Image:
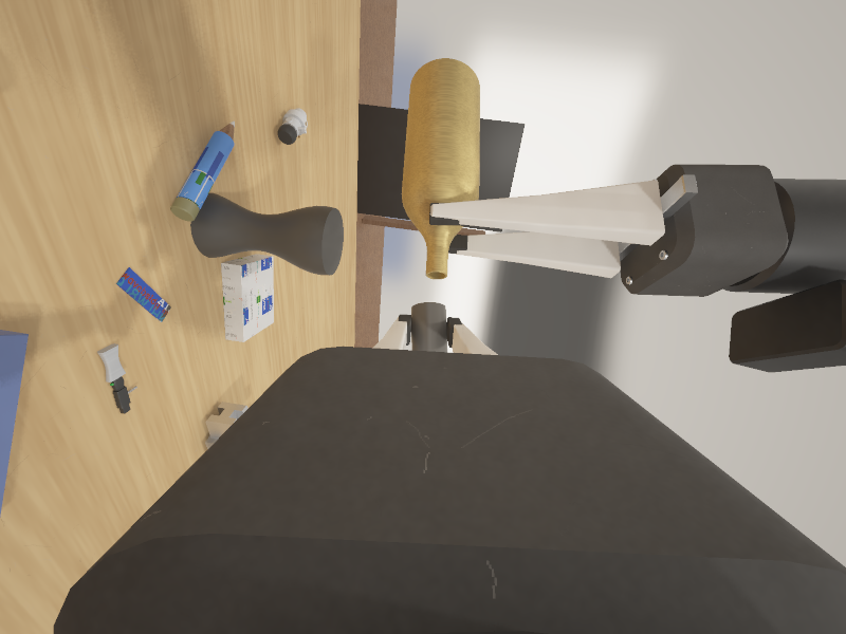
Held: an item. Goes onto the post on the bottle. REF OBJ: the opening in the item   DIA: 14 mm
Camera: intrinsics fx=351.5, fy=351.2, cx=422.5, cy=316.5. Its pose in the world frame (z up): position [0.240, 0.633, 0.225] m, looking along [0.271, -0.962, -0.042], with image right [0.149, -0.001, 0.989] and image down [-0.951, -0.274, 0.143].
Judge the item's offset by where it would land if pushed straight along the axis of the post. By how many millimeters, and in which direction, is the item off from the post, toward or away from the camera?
4 mm toward the camera
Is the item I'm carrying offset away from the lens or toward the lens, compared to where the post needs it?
It's offset toward the lens.
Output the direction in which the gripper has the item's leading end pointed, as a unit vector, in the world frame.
[0.99, 0.00, -0.17]
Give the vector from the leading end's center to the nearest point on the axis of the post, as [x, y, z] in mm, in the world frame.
[0.4, -4.4, 3.6]
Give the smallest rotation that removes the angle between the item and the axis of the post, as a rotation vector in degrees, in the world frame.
[0, -4, 0]
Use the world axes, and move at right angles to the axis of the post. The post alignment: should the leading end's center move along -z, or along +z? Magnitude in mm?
+z, 4 mm
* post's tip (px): (436, 275)
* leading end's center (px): (428, 307)
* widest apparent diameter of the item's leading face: 35 px
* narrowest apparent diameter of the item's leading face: 10 px
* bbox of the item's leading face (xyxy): [411, 301, 445, 312]
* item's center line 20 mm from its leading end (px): (429, 343)
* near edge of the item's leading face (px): (428, 301)
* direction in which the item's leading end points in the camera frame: [-0.02, -0.96, 0.27]
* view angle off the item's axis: 73°
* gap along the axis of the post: 20 mm
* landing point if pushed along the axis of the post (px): (430, 272)
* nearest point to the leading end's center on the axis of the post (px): (435, 310)
